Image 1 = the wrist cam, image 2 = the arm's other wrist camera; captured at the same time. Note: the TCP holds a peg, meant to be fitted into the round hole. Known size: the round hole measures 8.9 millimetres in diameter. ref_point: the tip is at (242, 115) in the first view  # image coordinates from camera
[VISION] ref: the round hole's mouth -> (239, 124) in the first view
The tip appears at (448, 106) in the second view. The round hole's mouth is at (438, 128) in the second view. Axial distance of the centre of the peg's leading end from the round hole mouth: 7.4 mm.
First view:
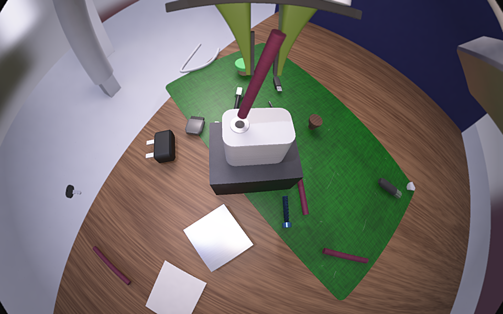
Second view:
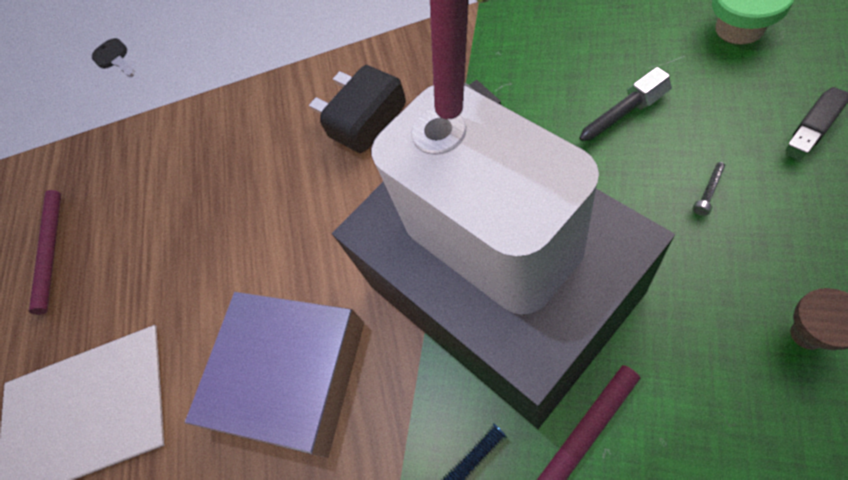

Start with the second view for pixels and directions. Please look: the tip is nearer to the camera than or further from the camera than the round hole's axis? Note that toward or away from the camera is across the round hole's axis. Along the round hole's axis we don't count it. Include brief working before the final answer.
The second view: tip at (448, 106), round hole at (438, 128)
The first view: tip at (242, 115), round hole at (239, 124)
Let g be the gap along the axis, d the offset away from the second view's camera, and s the offset to the right in the second view
s ≈ 4.6 mm
In the second view it looks 5.3 mm out along the axis: 0.64 g + 0.77 d - 0.02 s = 5.3
In the first view it looks 1.9 mm across the axis (right is positive): -0.84 d + 0.55 s = 1.9
Solving: g = 7.5 mm, d = 0.7 mm
=> further
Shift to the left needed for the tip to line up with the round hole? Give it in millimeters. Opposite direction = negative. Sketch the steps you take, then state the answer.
Tip at (448, 106), round hole at (438, 128)
Gap along the axis ≈ 7.4 mm
Pushed straight in, it lands at (452, 123)
Its miss has a component of 15.3 px to the right
Scale that way ≈ 3.3 px/mm
Offset = 15.3 / 3.3 = 4.6 mm
=> 4.6
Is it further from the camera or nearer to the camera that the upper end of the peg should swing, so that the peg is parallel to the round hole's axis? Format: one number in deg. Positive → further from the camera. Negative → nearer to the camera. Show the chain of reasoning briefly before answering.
Tip at (448, 106)
30 mm back along its center line: (449, 37)
If it were straight, that would be at (430, 23)
The difference has a component of 15.9 px nearer to the camera
At about 2.89 px/mm, that's 15.9 / 2.89 = 5.5 mm
Its upper end leans asin(5.5 / 30) = 11° that way, so its tip points further from the camera
=> 11
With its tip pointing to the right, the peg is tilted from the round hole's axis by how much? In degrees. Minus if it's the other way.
-7
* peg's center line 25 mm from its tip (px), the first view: (250, 96)
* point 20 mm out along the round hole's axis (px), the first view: (240, 110)
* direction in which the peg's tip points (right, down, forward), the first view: [-0.28, 0.38, 0.88]
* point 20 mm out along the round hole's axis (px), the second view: (425, 82)
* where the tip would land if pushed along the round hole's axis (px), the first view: (241, 120)
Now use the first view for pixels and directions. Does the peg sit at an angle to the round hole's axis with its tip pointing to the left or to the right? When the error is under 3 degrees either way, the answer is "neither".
left
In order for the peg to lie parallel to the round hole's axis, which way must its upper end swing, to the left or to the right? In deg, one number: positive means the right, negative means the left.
-13
